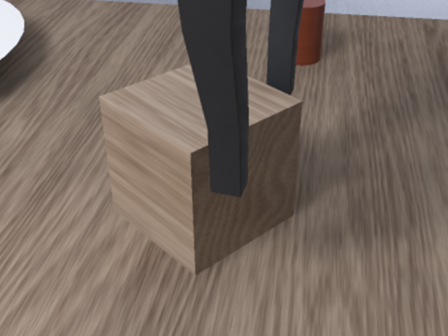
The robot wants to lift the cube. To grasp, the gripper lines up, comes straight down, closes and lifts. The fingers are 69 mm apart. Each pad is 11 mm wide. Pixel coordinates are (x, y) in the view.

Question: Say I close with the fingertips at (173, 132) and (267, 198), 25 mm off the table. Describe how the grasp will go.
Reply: It's held firmly, and lifts cleanly.
